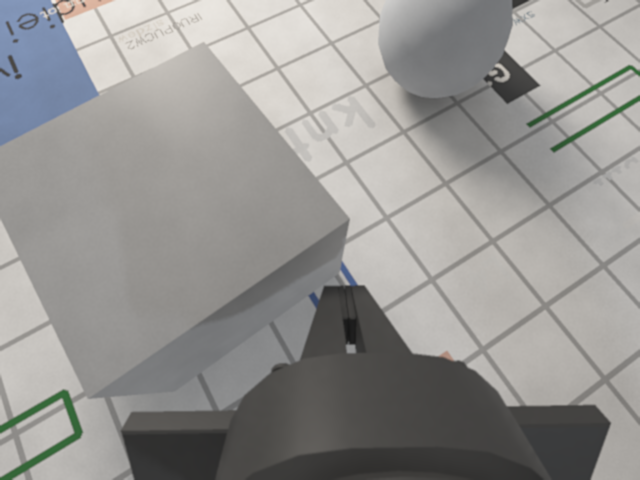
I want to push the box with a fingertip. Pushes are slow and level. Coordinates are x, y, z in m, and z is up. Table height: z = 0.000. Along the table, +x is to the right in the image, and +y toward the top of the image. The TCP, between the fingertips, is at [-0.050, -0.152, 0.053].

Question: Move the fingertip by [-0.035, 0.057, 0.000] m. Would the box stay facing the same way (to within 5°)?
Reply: No
